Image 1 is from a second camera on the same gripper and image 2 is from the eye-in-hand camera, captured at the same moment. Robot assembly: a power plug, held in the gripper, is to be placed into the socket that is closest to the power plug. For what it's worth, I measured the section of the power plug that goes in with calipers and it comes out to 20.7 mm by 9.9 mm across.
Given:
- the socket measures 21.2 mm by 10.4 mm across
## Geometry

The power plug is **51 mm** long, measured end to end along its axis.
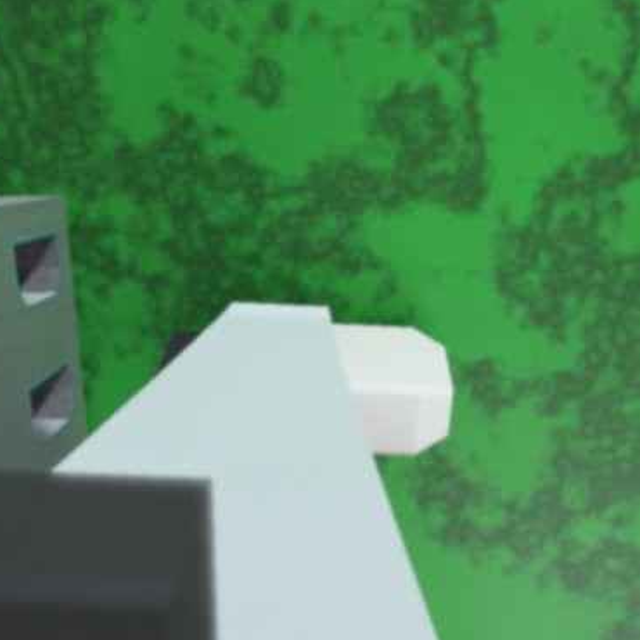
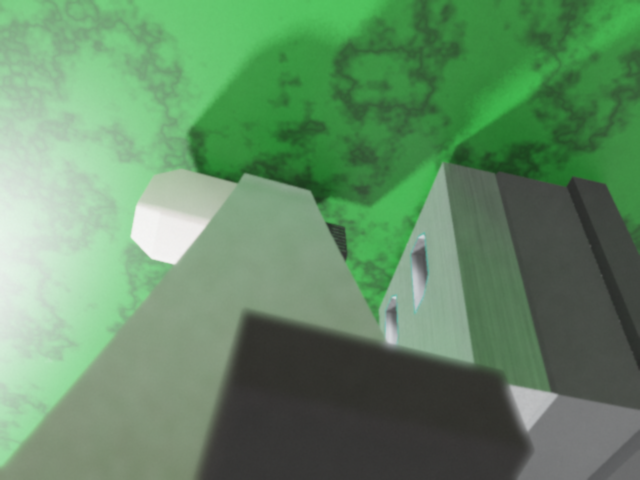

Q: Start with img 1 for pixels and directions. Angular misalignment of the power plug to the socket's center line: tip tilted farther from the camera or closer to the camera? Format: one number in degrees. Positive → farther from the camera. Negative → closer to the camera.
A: -1
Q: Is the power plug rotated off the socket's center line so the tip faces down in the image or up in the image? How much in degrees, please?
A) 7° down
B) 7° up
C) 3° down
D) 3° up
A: D
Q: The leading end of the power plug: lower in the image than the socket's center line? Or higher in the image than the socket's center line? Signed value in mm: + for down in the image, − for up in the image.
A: -4
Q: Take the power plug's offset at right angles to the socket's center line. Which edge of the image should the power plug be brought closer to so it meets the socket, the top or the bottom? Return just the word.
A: bottom
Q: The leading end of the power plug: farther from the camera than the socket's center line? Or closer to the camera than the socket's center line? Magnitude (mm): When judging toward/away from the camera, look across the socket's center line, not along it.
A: 2 mm farther
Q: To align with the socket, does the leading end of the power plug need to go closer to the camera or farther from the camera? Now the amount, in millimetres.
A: 2 mm closer
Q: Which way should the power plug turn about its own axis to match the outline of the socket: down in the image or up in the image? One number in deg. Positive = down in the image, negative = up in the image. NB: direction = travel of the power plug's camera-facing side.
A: -13
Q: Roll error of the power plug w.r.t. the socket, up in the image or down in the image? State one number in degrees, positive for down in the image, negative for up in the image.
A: +13
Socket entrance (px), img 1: (53, 403)
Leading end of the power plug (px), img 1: (164, 377)
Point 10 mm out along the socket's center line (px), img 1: (109, 402)
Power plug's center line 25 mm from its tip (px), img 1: (302, 384)
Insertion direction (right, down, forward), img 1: [-1.00, 0.01, -0.01]
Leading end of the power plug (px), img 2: (340, 256)
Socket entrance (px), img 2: (419, 267)
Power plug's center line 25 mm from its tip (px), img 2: (246, 231)
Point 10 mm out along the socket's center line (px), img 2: (381, 260)
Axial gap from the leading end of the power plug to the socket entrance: 20 mm
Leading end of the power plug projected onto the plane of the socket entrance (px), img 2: (414, 271)
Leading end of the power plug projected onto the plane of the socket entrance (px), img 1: (55, 379)
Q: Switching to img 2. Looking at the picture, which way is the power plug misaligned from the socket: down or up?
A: Down
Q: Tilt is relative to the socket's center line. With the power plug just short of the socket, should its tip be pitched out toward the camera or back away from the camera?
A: Out toward the camera
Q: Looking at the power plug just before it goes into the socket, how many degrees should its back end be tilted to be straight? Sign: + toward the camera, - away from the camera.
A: -2°
